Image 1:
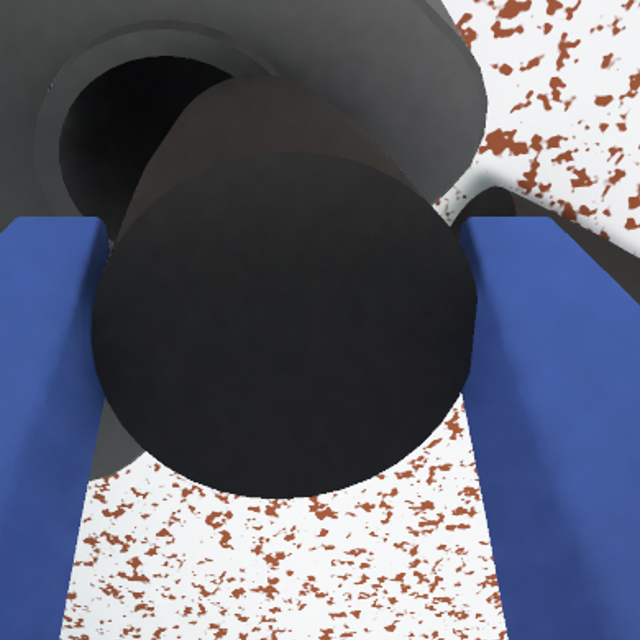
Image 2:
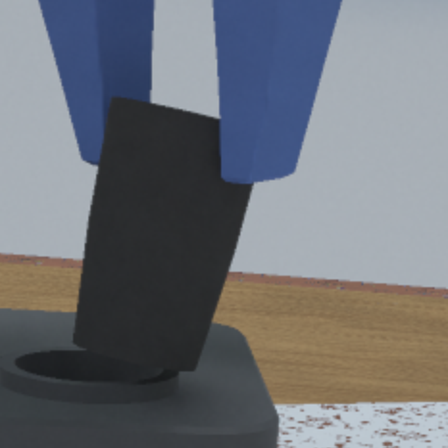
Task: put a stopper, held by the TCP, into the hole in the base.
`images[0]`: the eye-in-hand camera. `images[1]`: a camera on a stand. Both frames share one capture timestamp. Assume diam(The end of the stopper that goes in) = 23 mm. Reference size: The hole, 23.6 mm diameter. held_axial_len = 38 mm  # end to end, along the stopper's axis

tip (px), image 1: (259, 171)
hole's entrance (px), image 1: (172, 165)
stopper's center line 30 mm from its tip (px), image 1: (279, 290)
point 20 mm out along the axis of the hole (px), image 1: (153, 268)
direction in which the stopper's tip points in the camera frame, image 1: [-0.07, -0.43, 0.90]
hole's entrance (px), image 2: (88, 365)
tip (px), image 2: (134, 355)
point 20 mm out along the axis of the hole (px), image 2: (95, 240)
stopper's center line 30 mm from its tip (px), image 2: (177, 165)
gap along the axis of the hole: 3.2 mm
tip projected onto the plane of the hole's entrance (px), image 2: (133, 376)
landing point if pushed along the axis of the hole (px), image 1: (259, 157)
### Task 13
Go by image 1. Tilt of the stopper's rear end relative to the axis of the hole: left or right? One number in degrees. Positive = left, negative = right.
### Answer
-1
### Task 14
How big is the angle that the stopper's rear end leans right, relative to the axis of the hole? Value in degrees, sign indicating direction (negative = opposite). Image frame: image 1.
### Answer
1
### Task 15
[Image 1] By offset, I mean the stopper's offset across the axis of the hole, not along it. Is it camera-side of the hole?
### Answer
Yes.
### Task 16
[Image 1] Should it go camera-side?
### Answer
No.
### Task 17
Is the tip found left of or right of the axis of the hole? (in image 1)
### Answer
right
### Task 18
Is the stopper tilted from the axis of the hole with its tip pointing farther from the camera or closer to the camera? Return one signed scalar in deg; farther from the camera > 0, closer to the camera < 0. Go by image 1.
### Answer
11
